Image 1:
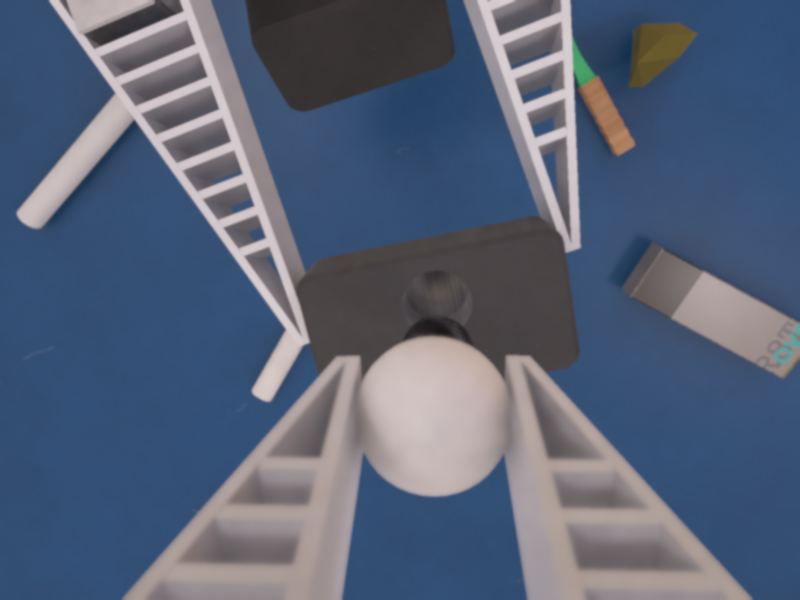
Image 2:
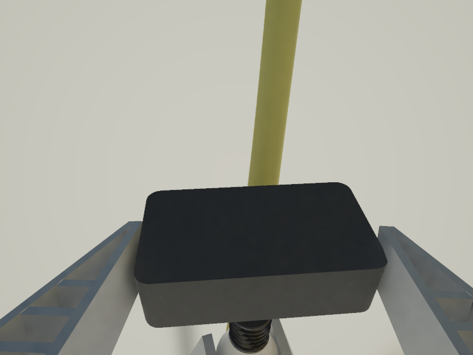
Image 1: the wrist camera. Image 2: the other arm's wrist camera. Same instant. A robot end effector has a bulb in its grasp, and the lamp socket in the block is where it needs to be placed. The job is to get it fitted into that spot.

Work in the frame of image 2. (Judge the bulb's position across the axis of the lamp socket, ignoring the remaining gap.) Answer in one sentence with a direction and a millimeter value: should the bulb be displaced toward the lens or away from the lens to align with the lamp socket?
It should be displaced 2.8 mm toward the lens.
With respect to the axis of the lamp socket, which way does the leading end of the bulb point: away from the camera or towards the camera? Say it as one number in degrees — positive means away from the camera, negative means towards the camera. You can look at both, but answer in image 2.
1.4
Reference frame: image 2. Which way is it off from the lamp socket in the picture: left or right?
Left
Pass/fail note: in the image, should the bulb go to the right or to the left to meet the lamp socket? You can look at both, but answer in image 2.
To the right
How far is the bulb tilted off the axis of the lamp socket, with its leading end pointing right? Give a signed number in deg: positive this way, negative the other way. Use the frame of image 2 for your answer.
1.4
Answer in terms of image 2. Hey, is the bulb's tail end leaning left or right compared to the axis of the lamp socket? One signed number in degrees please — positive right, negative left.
-1.4
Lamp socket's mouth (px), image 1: [437, 304]
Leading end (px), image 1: [437, 348]
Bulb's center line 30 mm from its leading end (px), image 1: [431, 434]
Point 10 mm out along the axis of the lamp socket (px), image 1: [437, 320]
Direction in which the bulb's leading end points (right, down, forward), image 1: [0.08, -0.26, 0.96]
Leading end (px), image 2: [251, 309]
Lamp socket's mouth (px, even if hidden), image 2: [257, 283]
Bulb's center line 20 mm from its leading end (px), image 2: [247, 348]
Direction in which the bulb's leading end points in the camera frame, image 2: [0.03, -0.81, -0.58]
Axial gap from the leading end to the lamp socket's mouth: 15.3 mm
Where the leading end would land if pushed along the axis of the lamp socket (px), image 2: [253, 273]
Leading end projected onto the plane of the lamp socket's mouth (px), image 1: [436, 320]
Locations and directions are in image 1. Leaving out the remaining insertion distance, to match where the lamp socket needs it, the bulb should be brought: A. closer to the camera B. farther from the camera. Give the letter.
A
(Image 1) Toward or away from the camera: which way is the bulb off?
Away from the camera
